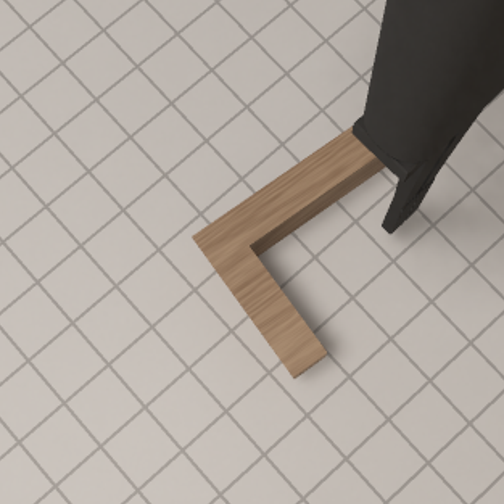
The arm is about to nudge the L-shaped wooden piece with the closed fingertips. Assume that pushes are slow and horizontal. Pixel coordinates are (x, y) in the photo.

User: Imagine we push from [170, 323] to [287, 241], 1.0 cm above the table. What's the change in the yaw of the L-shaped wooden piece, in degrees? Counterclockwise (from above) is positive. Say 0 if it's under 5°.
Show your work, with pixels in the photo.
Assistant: In the photo, it goes mostly right.
The center of mass is at [289, 238].
The push's line passes through the center of mass.
Pushing right, through the center of mass, slides it with almost no turn.
Answer: 0
